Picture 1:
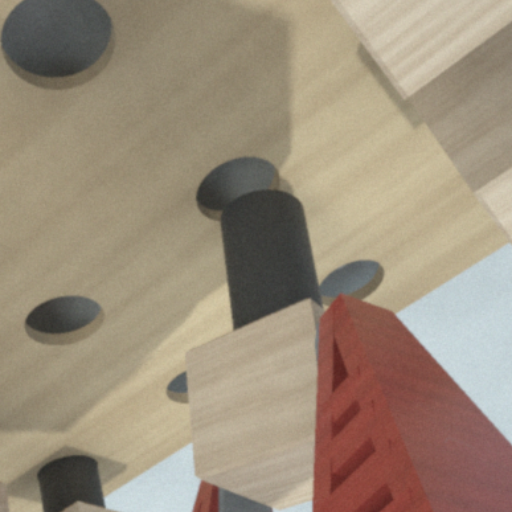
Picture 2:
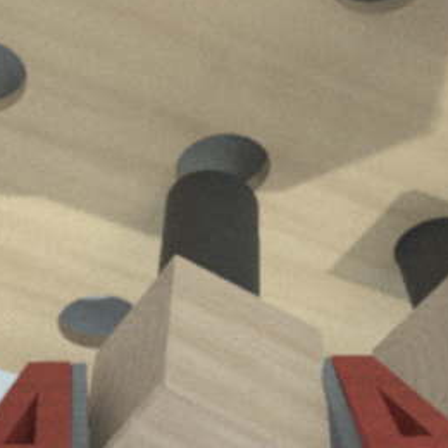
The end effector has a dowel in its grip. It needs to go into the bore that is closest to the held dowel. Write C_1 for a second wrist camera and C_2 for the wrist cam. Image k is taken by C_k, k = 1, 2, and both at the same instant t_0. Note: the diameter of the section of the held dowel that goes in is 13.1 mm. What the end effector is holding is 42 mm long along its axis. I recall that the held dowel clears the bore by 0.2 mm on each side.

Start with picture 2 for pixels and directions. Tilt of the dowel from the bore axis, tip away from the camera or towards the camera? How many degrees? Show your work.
Tip at [212, 207]
30 mm back along its center line: [203, 383]
If it were straight, that would be at [243, 406]
The difference has a component of 22.6 px towards the camera
At about 5.19 px/mm, that's 22.6 / 5.19 = 4.4 mm
Its tail end leans asin(4.4 / 30) = 8° that way, so its tip points away from the camera
Answer: 8° away
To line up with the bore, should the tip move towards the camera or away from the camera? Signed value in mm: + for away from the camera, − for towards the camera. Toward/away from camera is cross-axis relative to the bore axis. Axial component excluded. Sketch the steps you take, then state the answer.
Picture 2: tip at [212, 207], bore at [223, 168]
Picture 1: tip at [262, 217], bore at [238, 190]
Let g be the gap along the axis, d the offset away from picture 2's camera, and s the offset to the right in picture 2
s ≈ -2.4 mm
In picture 2 it looks 5.0 mm out along the axis: 0.72 g + 0.69 d + 0.01 s = 5.0
In picture 1 it looks 1.8 mm across the axis (right is positive): 0.84 d + 0.54 s = 1.8
Solving: g = 3.4 mm, d = 3.7 mm
Answer: -3.7
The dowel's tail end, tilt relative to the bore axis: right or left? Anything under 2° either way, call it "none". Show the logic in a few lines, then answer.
Tip at [212, 207]
30 mm back along its center line: [203, 383]
If it were straight, that would be at [243, 406]
The difference has a component of 35.4 px left
At about 8.72 px/mm, that's 35.4 / 8.72 = 4.1 mm
Its tail end leans asin(4.1 / 30) = 8° that way, so its tip points right
Answer: Left
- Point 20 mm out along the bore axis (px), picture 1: [279, 288]
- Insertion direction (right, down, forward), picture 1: [-0.27, -0.75, 0.60]
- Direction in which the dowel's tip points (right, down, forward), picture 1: [-0.09, -0.83, 0.55]
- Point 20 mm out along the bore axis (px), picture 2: [243, 286]
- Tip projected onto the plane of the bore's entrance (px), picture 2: [209, 189]
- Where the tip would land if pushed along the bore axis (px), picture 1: [255, 202]
